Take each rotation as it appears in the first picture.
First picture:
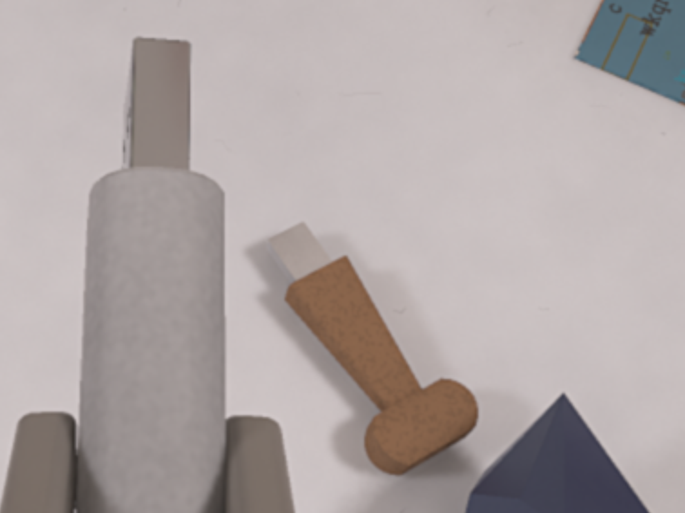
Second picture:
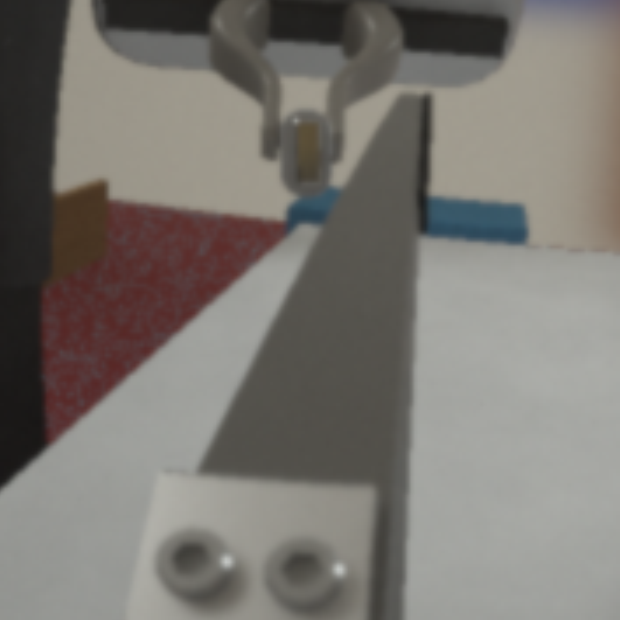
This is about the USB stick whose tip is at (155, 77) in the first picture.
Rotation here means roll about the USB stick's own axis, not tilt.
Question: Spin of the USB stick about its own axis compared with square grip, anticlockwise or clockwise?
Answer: Clockwise
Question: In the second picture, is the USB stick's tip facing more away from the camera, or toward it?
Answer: Toward
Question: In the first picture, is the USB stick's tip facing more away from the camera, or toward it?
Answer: Away
